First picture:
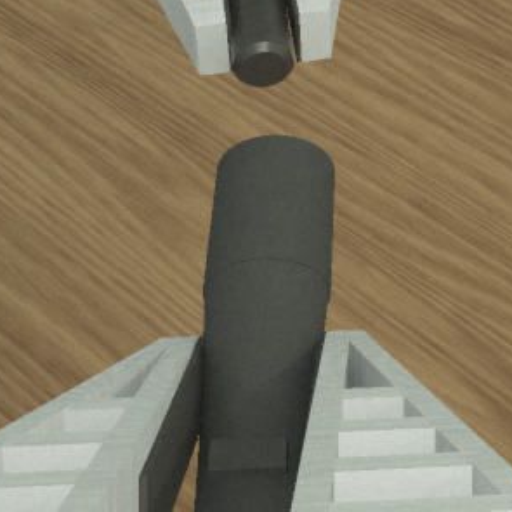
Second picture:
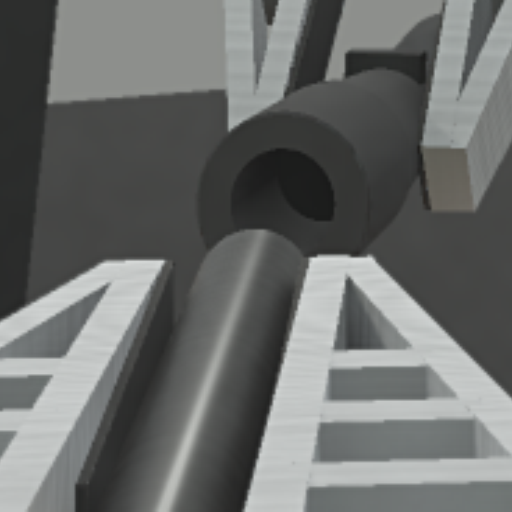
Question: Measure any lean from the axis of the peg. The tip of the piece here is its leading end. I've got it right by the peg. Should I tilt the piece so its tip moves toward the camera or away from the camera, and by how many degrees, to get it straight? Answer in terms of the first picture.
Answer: Tip away from the camera, 5°

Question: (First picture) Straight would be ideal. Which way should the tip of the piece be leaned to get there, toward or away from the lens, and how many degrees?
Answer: Away from the lens, 5°

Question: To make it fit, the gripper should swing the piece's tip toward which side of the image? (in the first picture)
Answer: Left

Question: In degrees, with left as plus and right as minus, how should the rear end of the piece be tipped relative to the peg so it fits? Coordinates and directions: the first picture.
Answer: -9°
